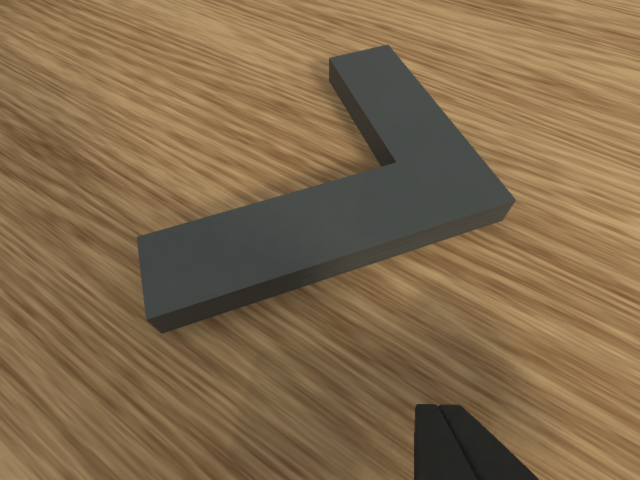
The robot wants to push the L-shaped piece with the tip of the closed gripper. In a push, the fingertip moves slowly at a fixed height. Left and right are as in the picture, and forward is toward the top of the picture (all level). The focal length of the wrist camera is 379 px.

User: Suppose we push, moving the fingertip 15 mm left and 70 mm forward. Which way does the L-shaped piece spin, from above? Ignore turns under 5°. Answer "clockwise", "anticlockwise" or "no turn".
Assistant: no turn

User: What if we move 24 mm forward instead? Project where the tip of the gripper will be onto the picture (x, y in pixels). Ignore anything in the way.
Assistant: (423, 322)
